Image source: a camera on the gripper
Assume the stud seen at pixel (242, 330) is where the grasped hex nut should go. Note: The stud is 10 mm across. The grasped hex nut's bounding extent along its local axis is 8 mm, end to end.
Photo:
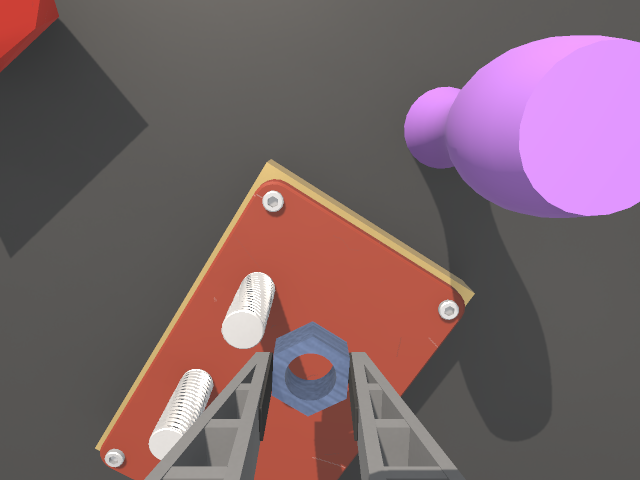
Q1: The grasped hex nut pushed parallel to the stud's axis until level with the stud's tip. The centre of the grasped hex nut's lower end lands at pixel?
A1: [310, 357]
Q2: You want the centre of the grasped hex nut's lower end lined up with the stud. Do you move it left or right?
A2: left
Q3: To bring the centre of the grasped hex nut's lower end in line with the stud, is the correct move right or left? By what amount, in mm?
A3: left, 16.3 mm
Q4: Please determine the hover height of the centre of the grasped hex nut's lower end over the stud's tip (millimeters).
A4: 0.5 mm
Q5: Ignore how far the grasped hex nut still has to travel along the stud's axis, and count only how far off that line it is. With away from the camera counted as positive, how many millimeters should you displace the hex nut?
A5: -3.9 mm
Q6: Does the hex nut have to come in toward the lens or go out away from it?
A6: in
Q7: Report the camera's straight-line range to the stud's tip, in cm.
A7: 10.6 cm
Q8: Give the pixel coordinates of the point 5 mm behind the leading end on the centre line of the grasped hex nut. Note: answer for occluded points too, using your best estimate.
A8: [310, 369]
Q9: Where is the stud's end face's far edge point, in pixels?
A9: [239, 349]
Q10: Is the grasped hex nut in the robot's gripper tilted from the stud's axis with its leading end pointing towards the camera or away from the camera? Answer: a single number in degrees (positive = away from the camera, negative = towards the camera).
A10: 2
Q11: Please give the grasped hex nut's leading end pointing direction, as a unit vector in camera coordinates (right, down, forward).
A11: [-0.02, -0.21, 0.98]
